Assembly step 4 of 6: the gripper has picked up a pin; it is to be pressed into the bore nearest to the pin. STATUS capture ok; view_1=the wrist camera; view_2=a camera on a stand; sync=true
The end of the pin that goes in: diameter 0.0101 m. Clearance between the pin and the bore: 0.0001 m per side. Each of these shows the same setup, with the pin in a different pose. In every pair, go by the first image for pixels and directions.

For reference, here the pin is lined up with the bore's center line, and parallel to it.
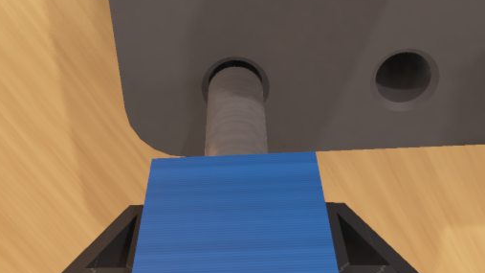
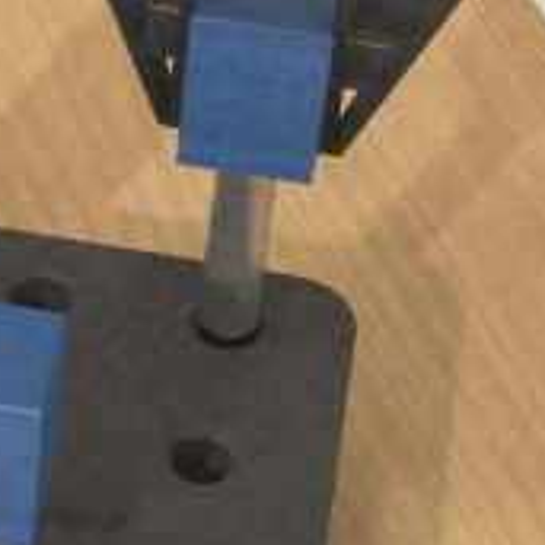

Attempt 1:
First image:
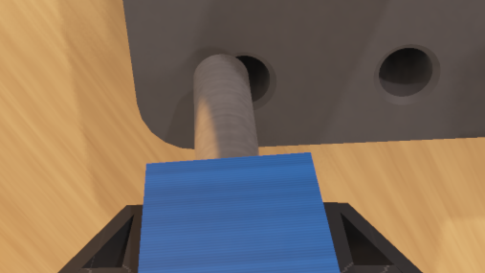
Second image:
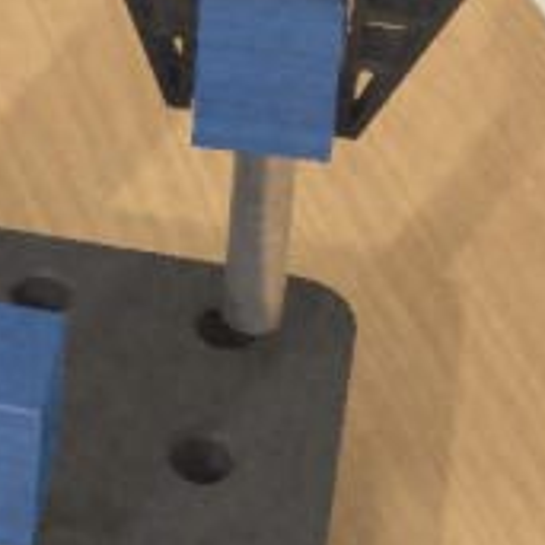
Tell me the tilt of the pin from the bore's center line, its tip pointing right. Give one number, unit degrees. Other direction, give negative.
-3

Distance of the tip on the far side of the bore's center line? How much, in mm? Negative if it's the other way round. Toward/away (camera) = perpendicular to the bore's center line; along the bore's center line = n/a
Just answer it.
-4.1

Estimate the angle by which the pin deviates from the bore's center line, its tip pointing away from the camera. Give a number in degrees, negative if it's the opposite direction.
-4
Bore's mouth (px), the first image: [243, 82]

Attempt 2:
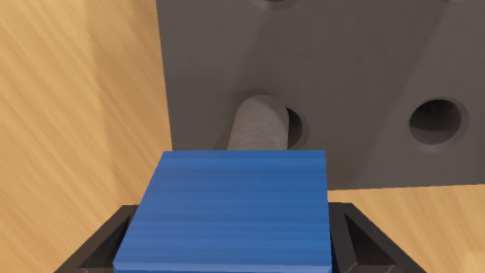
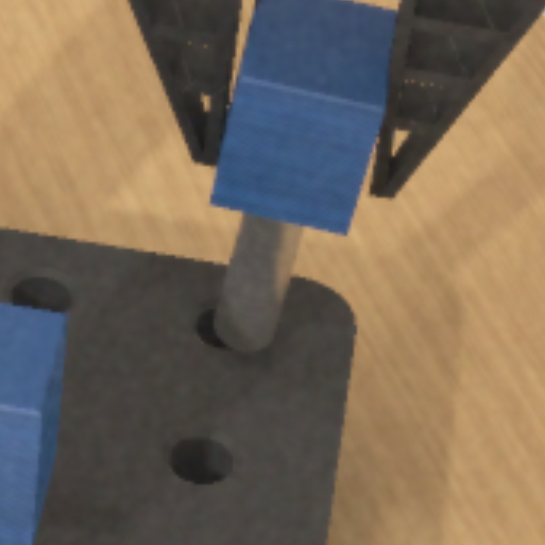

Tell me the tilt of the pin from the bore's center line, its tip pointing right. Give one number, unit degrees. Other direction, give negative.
+5

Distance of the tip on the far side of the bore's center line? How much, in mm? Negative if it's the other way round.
-5.6

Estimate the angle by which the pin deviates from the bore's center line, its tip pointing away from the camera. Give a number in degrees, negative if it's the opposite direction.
+9
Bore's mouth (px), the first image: [277, 132]

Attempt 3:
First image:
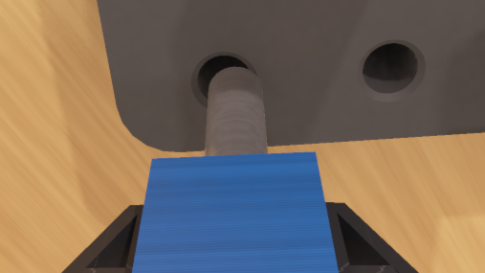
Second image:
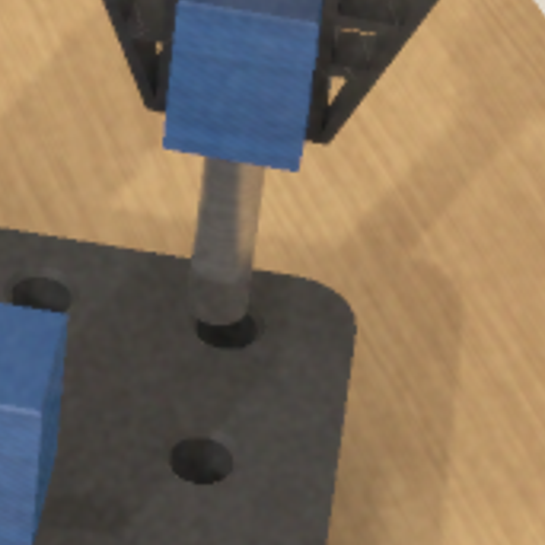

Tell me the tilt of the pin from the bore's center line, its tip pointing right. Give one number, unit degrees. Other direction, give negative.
0

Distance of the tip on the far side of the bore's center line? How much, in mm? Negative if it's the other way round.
0.0

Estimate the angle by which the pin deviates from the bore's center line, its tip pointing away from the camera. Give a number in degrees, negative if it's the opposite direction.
0
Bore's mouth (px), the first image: [224, 83]

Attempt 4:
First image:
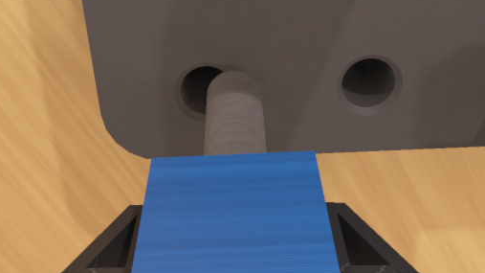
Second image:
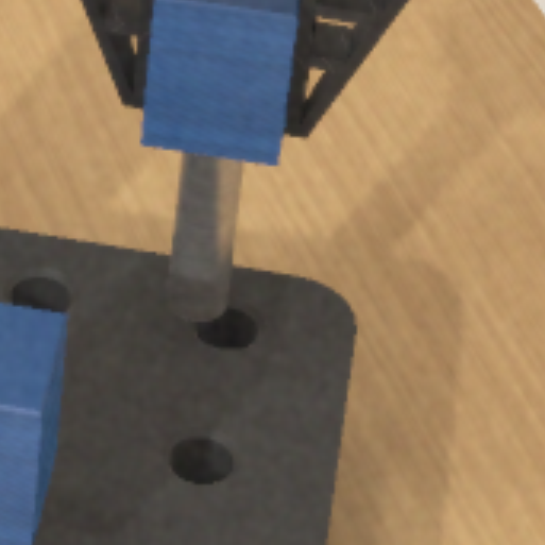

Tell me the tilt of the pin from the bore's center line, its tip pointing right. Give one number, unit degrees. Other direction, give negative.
0

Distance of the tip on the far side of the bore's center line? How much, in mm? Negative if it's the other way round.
-2.3

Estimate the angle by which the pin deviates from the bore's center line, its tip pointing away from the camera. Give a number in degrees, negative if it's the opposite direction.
0
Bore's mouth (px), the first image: [206, 93]

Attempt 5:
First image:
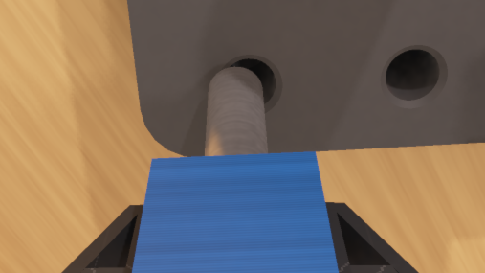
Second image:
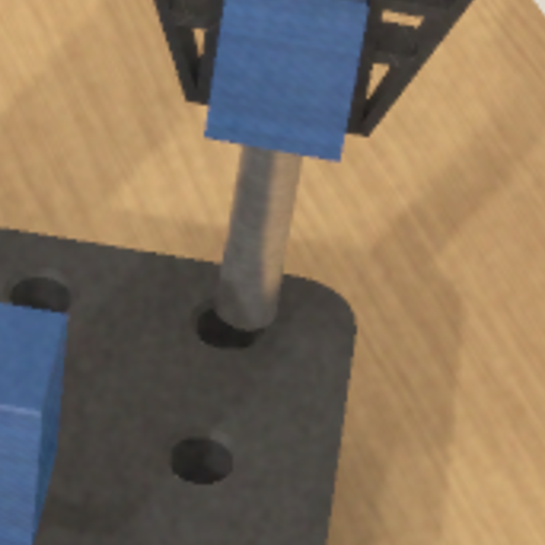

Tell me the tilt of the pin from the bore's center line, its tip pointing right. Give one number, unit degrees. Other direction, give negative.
+2

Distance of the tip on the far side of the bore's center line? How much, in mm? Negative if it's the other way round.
-1.0

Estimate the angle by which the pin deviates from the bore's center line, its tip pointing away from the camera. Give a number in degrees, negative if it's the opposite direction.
-5
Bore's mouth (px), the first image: [249, 86]
